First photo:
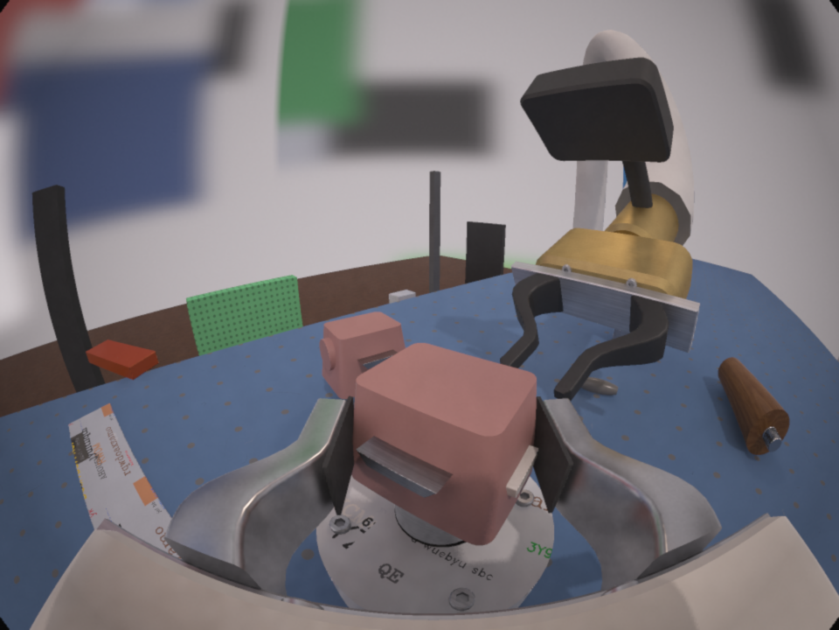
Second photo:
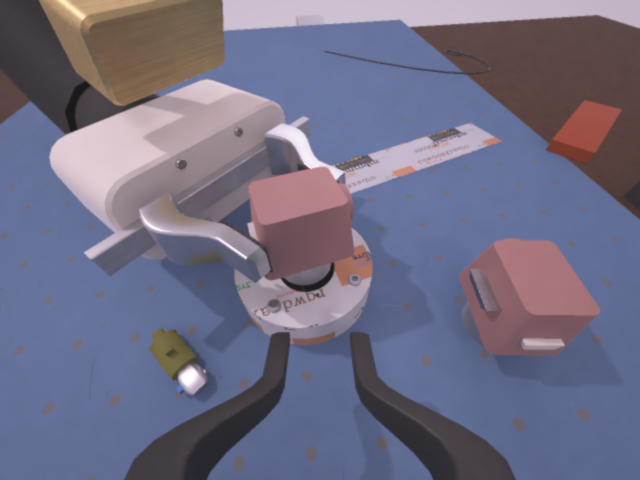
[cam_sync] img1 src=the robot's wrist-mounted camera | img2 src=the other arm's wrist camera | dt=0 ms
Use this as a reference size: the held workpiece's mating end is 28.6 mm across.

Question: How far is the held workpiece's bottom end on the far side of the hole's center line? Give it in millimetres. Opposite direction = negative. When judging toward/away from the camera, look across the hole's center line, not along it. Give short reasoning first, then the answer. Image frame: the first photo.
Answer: The first photo: tip at (440, 509), hole at (442, 508)
The second photo: tip at (304, 263), hole at (306, 267)
Let g be the gap along the axis, d the offset away from the first photo's camera, and s the offset to the right in the first photo
s ≈ -0.4 mm
In the first photo it looks -0.3 mm out along the axis: 0.58 g + 0.81 d = -0.3
In the second photo it looks 2.2 mm out along the axis: 0.57 g - 0.62 d - 0.54 s = 2.2
Solving: g = 1.7 mm, d = -1.6 mm
Answer: -1.6

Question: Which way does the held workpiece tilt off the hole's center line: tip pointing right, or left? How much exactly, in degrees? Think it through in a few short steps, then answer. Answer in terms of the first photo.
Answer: Tip at (440, 509)
30 mm back along its center line: (445, 442)
If it were straight, that would be at (445, 442)
The difference has a component of 0.2 px left
At about 3.88 px/mm, that's 0.2 / 3.88 = 0.1 mm
Its back end leans asin(0.1 / 30) = 0° that way
Answer: 0°

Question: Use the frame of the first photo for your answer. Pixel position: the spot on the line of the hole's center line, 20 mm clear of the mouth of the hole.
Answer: (444, 468)

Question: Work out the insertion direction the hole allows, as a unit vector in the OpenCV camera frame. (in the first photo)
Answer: [0.00, 0.94, 0.34]

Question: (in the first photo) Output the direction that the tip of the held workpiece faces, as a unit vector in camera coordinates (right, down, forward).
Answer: [0.00, 0.94, 0.34]

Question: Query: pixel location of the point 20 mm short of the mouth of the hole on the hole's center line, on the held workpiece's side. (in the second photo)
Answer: (304, 243)

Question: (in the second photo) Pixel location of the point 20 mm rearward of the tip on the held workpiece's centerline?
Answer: (302, 239)

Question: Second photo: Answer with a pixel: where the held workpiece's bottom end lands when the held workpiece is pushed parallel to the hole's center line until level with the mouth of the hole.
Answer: (305, 265)

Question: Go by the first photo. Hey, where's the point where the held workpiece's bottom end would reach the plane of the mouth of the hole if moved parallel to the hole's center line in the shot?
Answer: (440, 512)
